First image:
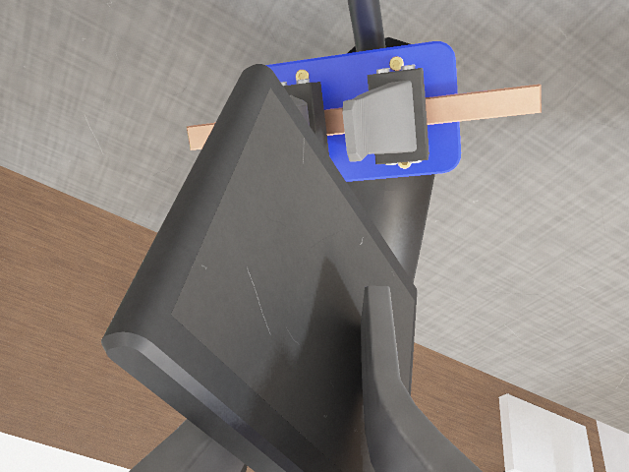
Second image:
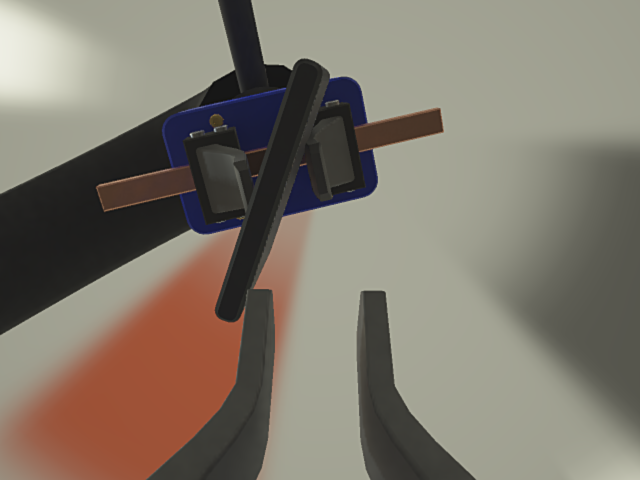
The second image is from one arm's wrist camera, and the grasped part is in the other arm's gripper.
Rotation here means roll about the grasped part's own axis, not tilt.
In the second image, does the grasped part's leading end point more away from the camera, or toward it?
Toward
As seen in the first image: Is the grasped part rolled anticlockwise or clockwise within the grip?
Anticlockwise
